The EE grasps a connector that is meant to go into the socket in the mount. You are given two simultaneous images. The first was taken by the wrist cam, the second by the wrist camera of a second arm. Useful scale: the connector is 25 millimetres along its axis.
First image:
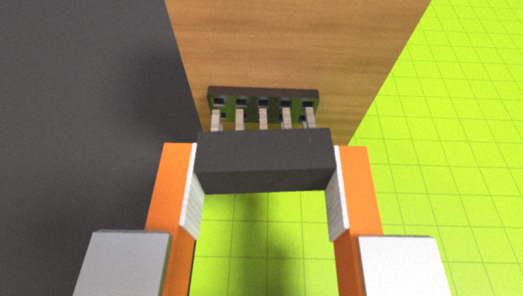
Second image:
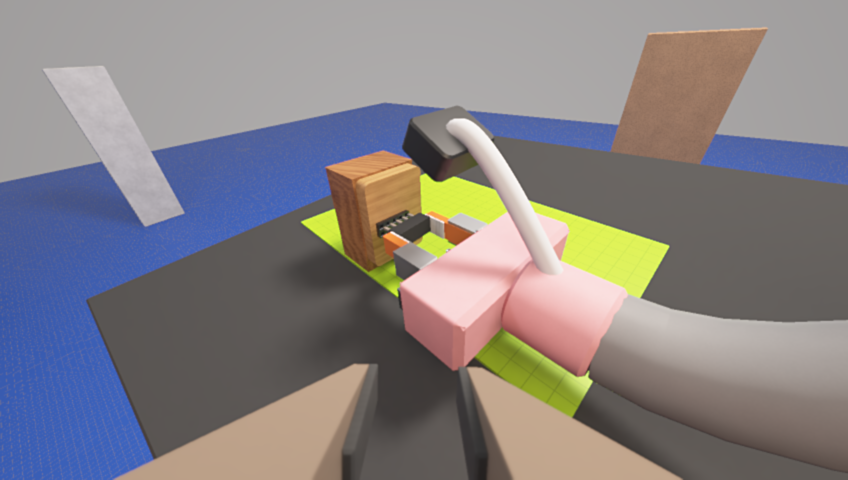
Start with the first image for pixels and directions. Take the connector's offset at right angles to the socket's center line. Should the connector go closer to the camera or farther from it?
Farther
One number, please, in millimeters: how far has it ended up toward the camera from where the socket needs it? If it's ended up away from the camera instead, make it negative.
+1.1 mm
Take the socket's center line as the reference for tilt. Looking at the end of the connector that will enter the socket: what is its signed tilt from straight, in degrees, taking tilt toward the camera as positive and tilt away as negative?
-1.6°
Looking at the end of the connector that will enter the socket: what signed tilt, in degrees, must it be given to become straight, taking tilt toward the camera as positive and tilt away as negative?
1.6°
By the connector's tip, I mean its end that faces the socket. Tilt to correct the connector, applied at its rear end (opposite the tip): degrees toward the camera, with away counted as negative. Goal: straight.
-1.6°
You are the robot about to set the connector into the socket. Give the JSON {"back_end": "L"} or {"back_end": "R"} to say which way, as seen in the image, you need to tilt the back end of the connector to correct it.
{"back_end": "L"}
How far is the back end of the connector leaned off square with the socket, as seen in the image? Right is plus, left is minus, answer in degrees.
3.3°
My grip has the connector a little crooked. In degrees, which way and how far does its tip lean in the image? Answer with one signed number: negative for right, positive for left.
3.3°
